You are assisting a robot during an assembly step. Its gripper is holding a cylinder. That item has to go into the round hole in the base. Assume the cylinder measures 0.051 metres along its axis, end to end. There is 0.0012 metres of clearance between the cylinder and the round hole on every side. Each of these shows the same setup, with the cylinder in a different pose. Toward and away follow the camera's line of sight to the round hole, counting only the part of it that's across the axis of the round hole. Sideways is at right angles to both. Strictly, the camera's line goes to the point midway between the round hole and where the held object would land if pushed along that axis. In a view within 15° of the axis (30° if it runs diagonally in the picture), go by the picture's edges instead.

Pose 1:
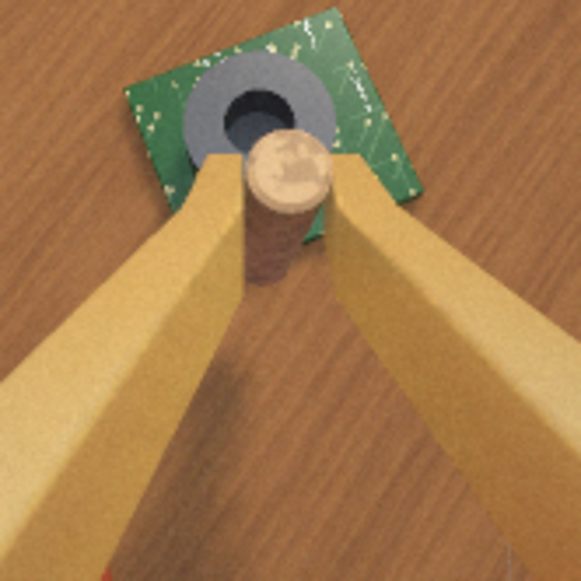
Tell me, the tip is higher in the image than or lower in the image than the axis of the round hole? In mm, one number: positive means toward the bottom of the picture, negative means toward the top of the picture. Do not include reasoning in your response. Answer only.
23.9
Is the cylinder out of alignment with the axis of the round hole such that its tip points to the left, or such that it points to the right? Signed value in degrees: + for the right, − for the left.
-3
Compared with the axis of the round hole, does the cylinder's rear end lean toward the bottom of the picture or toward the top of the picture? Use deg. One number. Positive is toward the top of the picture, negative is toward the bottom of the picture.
2
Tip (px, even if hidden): (260, 256)
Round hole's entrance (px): (259, 122)

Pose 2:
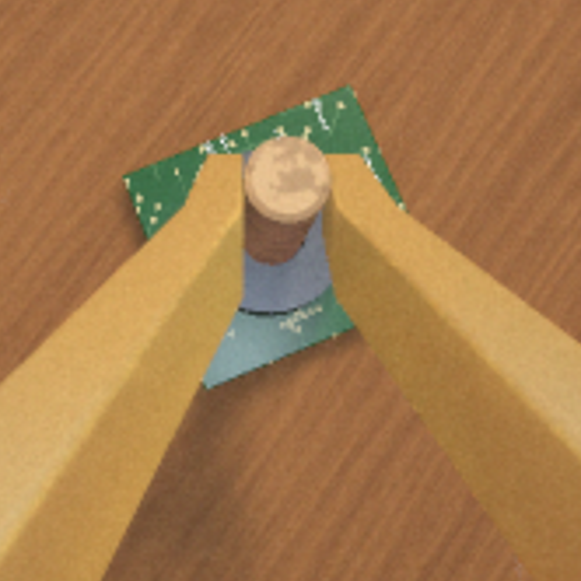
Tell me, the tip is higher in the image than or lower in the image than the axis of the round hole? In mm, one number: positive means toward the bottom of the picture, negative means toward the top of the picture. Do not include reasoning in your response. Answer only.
1.0
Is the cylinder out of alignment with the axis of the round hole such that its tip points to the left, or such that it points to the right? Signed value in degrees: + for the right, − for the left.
0
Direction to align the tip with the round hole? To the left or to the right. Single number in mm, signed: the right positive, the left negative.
-0.4
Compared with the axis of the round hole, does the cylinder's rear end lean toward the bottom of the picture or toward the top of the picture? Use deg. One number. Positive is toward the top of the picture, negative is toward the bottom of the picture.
0
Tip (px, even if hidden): (271, 235)
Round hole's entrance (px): (268, 228)

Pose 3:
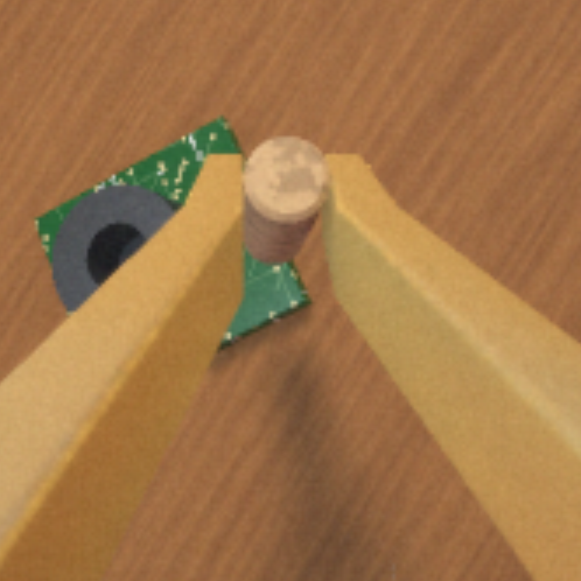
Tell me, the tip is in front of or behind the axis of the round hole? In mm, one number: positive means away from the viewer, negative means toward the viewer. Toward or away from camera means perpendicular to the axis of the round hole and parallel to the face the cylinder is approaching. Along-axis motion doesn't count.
-29.6
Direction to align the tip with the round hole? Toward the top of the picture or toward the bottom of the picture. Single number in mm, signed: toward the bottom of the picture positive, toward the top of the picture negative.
12.2
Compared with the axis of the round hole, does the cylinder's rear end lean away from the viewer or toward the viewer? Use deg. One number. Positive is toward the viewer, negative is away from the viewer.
18
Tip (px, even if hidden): (273, 234)
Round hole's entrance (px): (117, 256)

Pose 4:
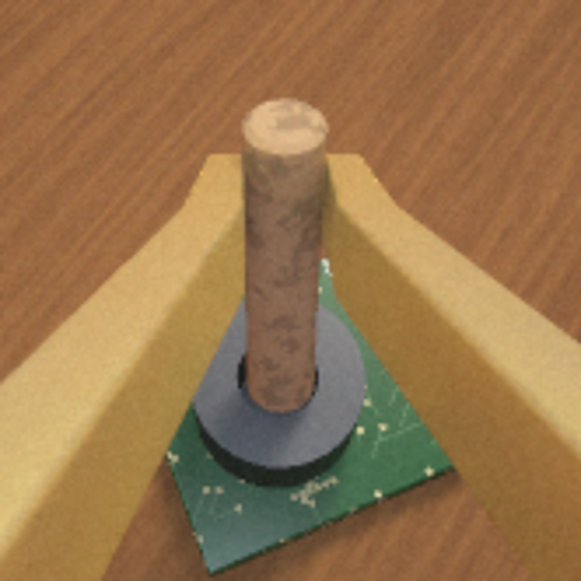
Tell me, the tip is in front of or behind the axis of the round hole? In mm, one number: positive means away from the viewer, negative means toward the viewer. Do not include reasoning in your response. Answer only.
-1.9
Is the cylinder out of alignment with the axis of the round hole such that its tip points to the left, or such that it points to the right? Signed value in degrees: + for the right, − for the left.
2
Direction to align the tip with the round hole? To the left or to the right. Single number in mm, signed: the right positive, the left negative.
-0.5
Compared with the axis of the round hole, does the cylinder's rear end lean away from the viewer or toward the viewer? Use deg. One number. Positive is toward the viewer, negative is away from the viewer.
-18
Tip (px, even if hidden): (280, 386)
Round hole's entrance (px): (277, 376)

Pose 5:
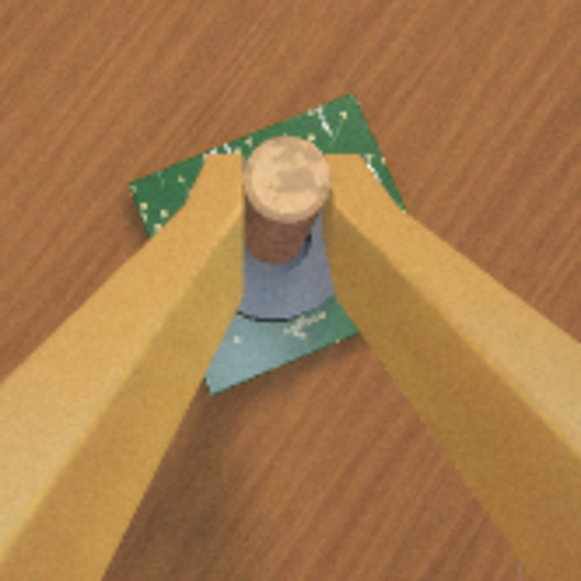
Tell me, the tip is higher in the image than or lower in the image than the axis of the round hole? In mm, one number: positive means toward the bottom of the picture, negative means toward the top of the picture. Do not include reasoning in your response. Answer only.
0.0
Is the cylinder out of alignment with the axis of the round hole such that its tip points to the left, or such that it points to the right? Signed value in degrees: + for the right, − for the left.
0
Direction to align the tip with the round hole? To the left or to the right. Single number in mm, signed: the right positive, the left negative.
0.0
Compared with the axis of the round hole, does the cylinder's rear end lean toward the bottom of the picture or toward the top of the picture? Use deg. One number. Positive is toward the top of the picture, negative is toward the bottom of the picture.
0
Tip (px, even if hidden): (273, 234)
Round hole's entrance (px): (273, 236)

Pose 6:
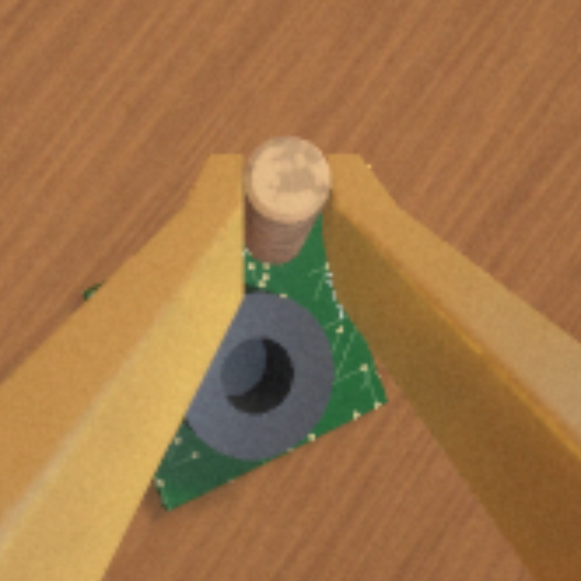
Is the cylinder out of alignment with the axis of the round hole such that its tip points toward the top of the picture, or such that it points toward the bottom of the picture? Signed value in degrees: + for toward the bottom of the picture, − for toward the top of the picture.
3
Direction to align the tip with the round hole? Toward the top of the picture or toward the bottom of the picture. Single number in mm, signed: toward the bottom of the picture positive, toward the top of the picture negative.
21.3
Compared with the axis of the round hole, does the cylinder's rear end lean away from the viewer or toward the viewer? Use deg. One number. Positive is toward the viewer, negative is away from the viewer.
20
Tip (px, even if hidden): (273, 234)
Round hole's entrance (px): (257, 375)

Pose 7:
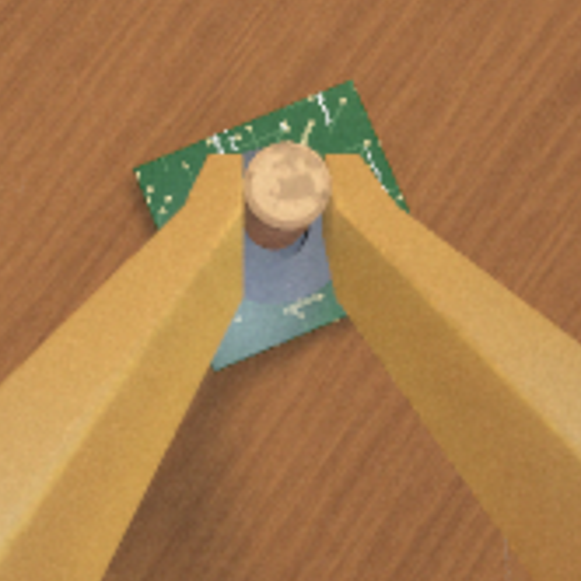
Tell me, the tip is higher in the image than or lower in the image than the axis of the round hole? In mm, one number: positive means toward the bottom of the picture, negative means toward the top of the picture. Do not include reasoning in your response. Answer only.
-0.3
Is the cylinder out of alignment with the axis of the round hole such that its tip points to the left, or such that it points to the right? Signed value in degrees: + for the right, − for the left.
0
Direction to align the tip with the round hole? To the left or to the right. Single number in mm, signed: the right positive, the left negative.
0.2
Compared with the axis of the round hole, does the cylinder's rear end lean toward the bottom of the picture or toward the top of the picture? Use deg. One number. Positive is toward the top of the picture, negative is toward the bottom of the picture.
1
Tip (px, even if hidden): (273, 219)
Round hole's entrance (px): (273, 224)

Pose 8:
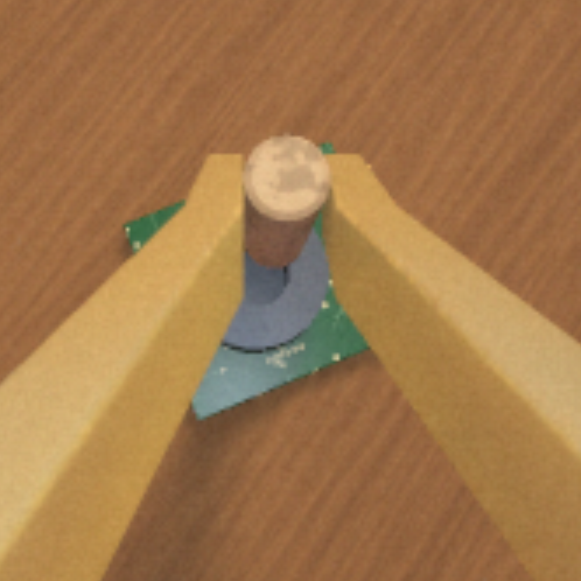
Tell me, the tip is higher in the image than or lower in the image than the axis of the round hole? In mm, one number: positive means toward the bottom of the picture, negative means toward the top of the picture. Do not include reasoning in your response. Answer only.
-2.8
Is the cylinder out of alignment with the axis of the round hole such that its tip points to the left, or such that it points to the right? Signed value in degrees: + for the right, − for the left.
0
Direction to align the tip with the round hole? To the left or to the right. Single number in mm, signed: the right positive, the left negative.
-2.8
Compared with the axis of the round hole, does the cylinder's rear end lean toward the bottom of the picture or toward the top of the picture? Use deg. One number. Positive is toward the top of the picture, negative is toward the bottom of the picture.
-2
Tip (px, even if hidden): (274, 237)
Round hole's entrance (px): (254, 272)
